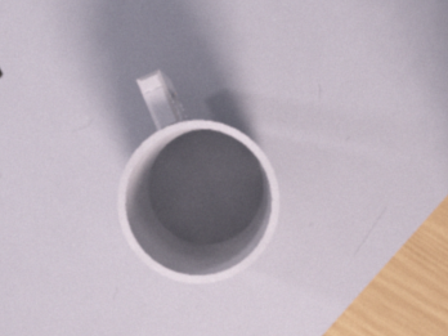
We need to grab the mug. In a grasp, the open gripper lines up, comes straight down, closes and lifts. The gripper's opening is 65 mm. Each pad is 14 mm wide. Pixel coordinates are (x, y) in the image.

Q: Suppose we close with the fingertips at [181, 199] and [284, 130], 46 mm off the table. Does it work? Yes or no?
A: Yes
